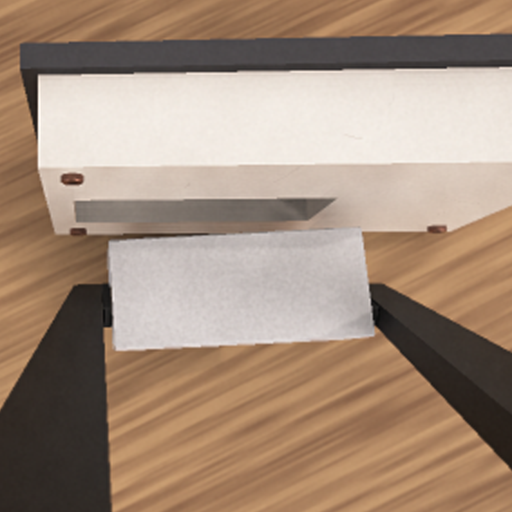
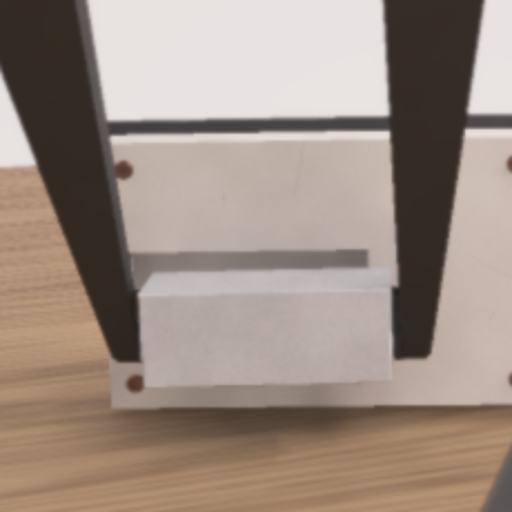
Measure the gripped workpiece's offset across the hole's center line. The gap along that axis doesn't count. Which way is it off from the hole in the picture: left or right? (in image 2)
Right
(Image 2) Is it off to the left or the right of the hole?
right
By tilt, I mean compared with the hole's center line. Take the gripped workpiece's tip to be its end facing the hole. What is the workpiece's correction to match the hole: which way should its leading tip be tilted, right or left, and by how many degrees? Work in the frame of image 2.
Right, 2.8 degrees
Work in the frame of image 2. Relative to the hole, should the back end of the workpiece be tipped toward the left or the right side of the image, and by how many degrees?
Toward the left side, 2.8 degrees
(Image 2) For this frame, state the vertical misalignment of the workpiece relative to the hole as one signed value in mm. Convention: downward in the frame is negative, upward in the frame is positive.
-1.8 mm
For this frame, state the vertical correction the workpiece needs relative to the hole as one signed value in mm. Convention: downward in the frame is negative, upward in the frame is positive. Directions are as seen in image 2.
+1.8 mm
